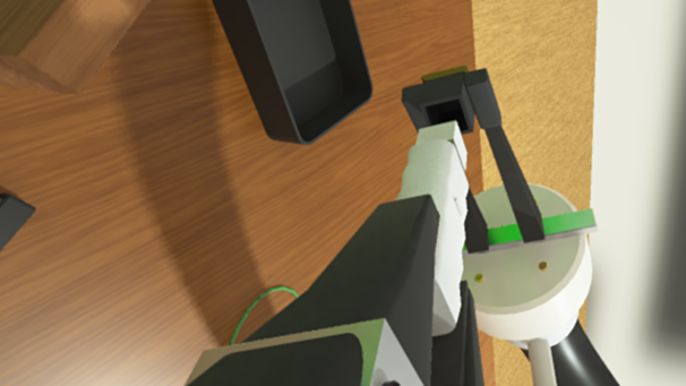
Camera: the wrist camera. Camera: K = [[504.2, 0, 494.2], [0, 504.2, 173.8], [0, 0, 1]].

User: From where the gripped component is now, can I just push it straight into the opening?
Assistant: Yes. It's lined up and straight, so slide it straight in.
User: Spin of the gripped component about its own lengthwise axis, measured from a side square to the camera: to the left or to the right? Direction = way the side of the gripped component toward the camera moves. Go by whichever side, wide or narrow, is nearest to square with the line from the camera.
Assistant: Left
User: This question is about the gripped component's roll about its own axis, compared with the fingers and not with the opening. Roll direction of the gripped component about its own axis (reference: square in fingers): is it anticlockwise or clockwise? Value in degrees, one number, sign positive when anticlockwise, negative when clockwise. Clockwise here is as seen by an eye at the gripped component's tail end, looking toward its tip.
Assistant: 0.0
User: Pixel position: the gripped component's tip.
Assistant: (443, 140)
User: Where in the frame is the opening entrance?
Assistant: (446, 118)
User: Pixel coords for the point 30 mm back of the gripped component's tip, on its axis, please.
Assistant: (435, 192)
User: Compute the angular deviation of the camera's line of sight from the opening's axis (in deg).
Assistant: 28.7 degrees
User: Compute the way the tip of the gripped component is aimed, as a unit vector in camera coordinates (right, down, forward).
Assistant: [0.00, -0.57, 0.82]
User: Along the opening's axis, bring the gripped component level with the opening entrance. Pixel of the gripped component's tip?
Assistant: (446, 118)
